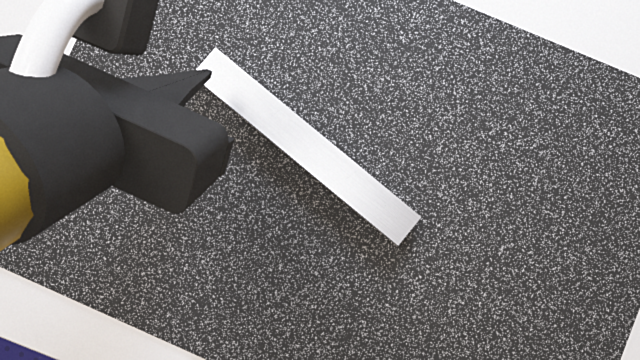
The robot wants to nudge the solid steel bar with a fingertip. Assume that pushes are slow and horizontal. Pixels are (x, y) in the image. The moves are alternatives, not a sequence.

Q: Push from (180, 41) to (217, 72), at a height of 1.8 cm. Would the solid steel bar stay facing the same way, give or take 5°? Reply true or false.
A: true

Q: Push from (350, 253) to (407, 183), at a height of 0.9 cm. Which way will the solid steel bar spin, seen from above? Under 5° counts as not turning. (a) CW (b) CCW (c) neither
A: b

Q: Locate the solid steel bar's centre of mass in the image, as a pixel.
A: (305, 147)

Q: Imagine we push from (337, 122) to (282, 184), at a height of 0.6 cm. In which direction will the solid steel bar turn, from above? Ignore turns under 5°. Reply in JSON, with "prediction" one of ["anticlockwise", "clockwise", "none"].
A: {"prediction": "clockwise"}

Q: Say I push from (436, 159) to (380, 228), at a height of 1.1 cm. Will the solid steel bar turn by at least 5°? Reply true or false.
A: true

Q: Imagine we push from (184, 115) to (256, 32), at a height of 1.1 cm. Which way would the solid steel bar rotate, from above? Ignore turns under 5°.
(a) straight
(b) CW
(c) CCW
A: b

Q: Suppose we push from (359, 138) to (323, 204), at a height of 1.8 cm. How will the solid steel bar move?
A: It slides, and turns clockwise by about 25° (seen from above).

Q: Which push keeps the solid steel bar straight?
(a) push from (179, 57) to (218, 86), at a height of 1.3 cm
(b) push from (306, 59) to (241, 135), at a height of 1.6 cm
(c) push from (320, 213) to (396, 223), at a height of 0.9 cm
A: (a)

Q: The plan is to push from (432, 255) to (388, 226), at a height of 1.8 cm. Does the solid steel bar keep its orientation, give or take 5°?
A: Yes.

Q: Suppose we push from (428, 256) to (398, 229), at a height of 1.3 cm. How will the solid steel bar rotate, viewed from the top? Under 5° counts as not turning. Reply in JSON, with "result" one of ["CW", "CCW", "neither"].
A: {"result": "neither"}
